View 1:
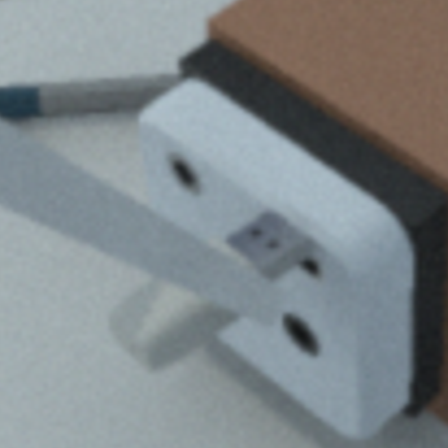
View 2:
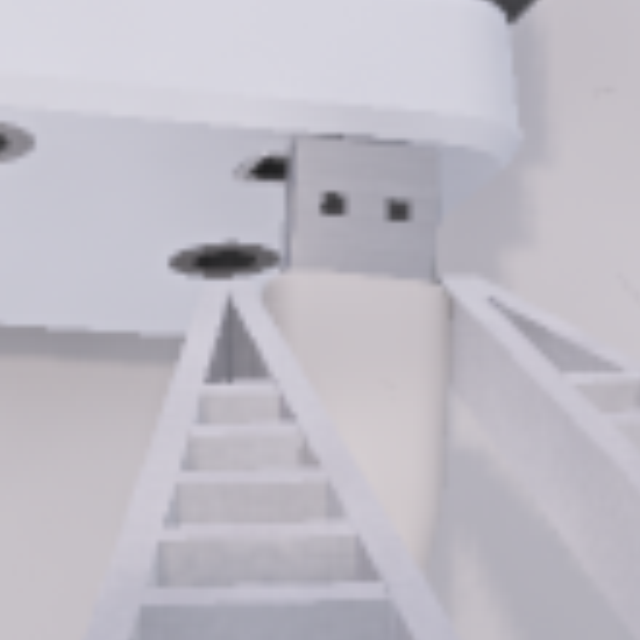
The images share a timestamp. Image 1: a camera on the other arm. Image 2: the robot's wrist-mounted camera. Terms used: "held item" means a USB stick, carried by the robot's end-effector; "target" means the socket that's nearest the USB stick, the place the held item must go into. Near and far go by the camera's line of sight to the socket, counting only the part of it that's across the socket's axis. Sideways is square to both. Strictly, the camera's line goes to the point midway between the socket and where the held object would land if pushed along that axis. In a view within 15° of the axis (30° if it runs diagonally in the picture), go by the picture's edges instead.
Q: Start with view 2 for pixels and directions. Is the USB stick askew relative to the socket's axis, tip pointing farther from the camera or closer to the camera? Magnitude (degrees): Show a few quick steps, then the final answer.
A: Tip at (364, 149)
20 mm back along its center line: (350, 388)
If it were straight, that would be at (380, 387)
The difference has a component of 0.9 px farther from the camera
At about 3.16 px/mm, that's 0.9 / 3.16 = 0.3 mm
Its back end leans asin(0.3 / 20) = 1° that way, so its tip points closer to the camera
So: 1° closer
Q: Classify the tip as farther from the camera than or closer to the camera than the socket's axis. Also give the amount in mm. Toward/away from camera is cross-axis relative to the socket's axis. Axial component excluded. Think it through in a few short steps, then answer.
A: View 2: tip at (364, 149), socket at (322, 172)
View 1: tip at (292, 230), socket at (295, 254)
Let g be the gap along the axis, d the offset away from view 2's camera, and s the offset to the right in view 2
s ≈ 3.6 mm
In view 2 it looks -1.6 mm out along the axis: 0.94 g + 0.35 d = -1.6
In view 1 it looks -3.8 mm across the axis (down is positive): 0.83 d + 0.56 s = -3.8
Solving: g = 0.9 mm, d = -7.0 mm
So: 7.0 mm closer
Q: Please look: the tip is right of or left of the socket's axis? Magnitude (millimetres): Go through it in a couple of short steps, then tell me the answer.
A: Tip at (364, 149), socket at (322, 172)
Gap along the axis ≈ 0.9 mm
Pushed straight in, it lands at (363, 139)
Its miss has a component of 43.3 px right
Scale that way ≈ 11.98 px/mm
Offset = 43.3 / 11.98 = 3.6 mm
So: 3.6 mm right
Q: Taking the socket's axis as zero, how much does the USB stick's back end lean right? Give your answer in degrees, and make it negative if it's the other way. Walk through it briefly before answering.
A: Tip at (364, 149)
20 mm back along its center line: (350, 388)
If it were straight, that would be at (380, 387)
The difference has a component of 29.5 px left
At about 12.72 px/mm, that's 29.5 / 12.72 = 2.3 mm
Its back end leans asin(2.3 / 20) = 7° that way, so its tip points right
So: -7
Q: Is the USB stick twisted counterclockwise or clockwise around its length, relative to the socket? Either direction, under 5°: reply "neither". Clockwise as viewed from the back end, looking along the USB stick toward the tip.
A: counterclockwise
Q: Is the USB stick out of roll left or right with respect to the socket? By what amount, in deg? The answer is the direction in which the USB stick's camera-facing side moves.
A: 13° left
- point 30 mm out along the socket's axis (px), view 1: (174, 351)
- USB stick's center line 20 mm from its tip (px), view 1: (204, 292)
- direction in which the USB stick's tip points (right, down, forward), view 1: [0.74, -0.53, 0.42]
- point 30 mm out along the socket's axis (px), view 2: (341, 521)
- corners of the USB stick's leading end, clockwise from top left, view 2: (296, 132), (441, 147), (430, 165), (287, 150)
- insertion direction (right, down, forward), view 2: [0.01, -0.90, 0.43]
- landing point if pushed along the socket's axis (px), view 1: (295, 227)
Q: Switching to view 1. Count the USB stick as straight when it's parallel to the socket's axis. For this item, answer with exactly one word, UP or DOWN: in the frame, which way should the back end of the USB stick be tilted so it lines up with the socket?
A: DOWN
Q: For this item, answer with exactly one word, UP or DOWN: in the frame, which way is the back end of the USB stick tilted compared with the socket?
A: UP
